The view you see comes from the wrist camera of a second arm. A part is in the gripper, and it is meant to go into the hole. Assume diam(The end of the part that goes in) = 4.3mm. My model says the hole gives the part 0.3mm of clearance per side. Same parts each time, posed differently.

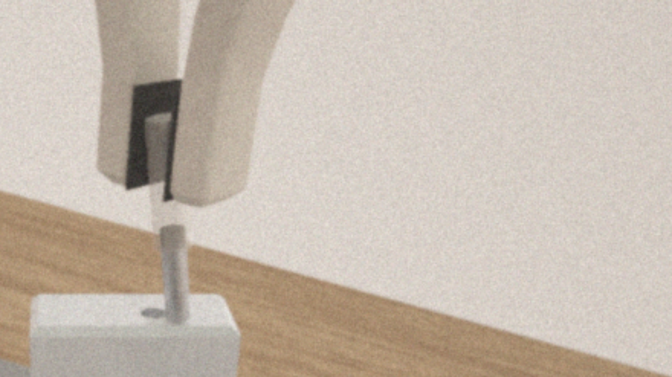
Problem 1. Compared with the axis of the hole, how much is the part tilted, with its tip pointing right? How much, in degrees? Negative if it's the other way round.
7

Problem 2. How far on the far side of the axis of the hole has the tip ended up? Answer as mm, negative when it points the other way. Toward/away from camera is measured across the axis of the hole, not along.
-2

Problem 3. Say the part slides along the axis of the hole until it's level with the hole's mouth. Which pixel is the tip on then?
(177, 319)

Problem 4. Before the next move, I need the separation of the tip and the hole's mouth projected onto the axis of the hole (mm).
0

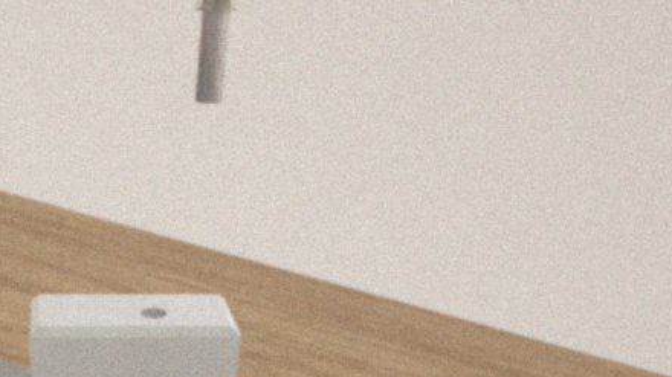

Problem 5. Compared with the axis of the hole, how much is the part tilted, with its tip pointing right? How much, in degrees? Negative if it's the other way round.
0

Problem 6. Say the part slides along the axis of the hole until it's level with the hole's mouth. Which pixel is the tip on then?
(190, 313)

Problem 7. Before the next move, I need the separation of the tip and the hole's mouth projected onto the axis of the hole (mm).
36

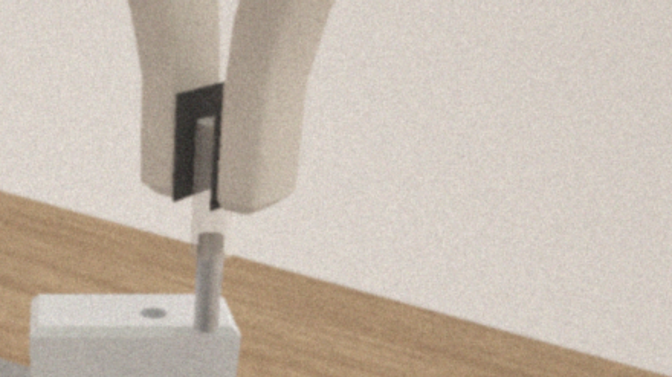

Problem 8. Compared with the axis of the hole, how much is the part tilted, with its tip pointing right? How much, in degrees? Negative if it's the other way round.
2

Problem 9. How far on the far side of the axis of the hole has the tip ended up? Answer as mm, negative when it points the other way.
-6

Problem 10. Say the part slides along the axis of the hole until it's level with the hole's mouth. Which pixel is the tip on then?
(205, 331)

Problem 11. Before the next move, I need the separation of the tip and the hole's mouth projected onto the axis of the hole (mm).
1

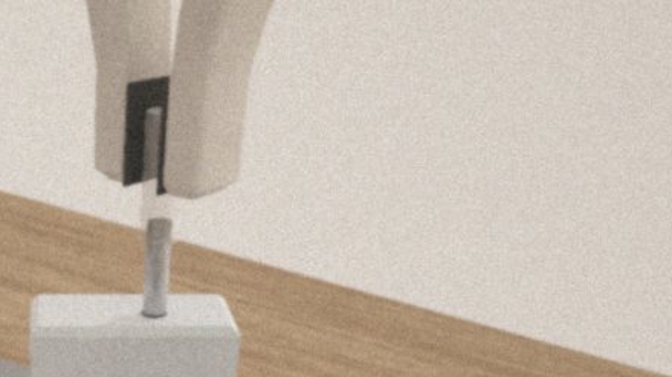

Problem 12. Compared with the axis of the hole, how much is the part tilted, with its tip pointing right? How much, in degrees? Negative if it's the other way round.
0

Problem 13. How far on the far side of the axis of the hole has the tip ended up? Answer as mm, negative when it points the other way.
0

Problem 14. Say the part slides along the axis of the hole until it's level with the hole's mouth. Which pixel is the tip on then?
(154, 313)

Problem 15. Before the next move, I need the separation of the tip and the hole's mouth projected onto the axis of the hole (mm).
1

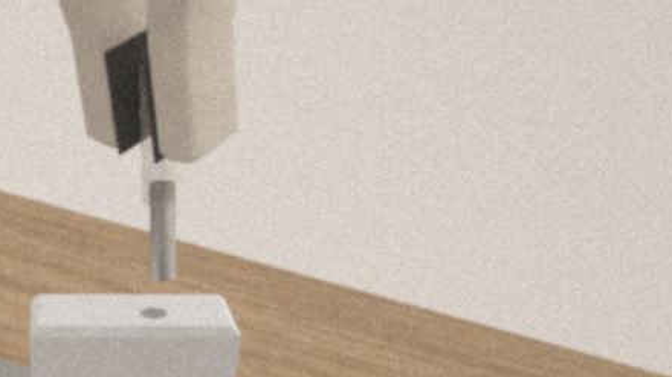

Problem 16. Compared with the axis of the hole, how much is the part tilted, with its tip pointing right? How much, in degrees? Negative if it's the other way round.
4

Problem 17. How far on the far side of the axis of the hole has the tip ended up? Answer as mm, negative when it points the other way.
-2

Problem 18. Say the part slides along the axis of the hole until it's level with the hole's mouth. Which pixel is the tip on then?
(160, 318)

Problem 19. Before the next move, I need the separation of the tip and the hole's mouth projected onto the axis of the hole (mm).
8

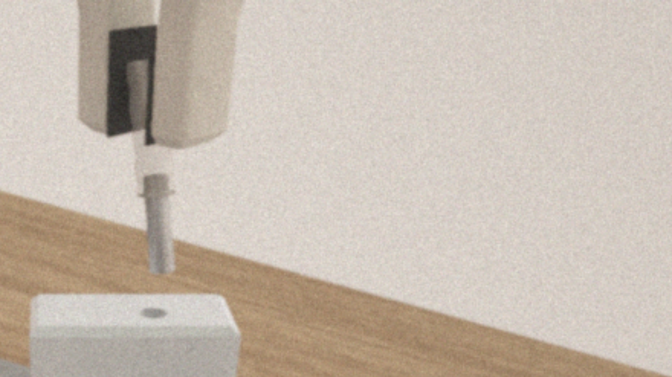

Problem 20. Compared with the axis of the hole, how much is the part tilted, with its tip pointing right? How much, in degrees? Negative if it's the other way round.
8

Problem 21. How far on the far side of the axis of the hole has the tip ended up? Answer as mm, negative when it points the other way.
0

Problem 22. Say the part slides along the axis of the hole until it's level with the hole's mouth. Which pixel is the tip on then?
(159, 313)

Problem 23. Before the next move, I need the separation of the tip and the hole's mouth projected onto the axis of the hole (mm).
8

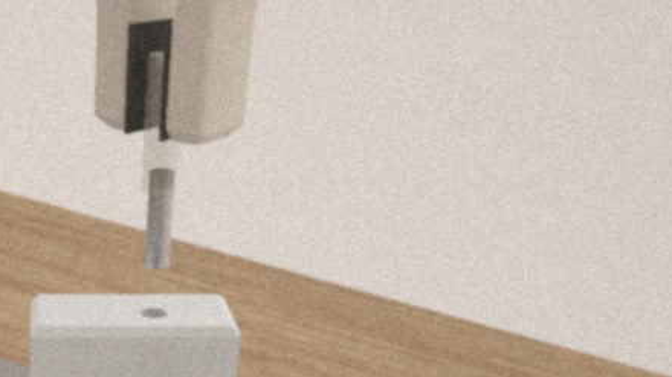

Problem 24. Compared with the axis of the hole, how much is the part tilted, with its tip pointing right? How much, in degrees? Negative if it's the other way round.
0

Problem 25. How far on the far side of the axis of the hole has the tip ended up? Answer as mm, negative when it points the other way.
0

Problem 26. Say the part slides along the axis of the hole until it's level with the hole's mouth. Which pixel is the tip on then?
(153, 312)

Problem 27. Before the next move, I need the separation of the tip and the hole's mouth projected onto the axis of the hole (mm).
9

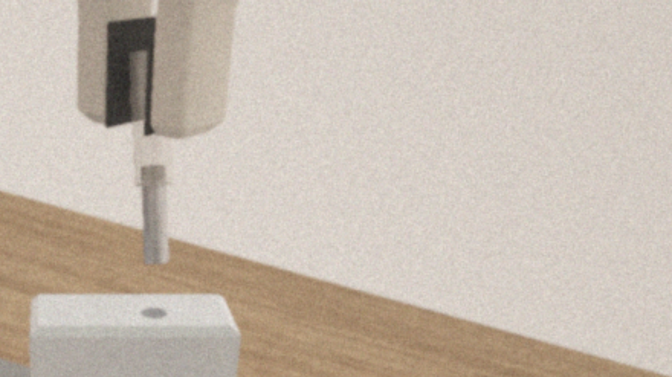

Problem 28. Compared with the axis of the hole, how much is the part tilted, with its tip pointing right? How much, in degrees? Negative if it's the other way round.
6

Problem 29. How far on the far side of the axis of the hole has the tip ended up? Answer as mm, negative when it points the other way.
1

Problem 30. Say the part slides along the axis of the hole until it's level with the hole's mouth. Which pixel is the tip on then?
(153, 310)

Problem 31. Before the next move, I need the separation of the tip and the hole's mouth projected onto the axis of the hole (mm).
9
